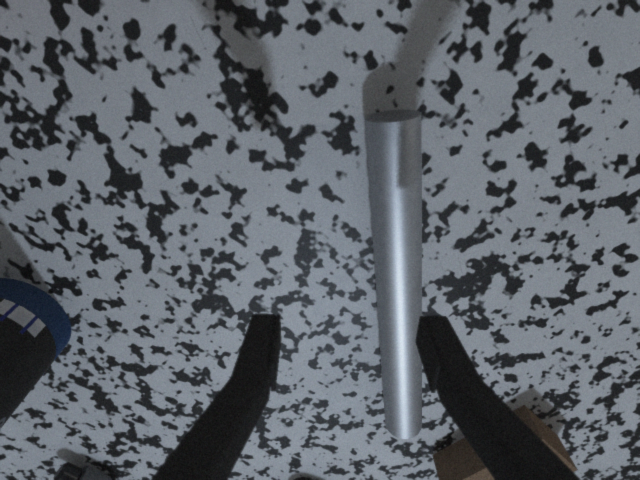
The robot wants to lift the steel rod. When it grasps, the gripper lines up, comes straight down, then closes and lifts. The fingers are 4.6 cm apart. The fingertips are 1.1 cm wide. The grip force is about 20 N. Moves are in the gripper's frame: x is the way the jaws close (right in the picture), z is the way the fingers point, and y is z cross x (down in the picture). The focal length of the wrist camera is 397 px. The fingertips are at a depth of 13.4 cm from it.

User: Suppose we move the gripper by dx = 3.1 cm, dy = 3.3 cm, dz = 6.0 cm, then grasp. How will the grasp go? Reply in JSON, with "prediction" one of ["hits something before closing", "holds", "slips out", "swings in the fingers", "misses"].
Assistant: {"prediction": "holds"}
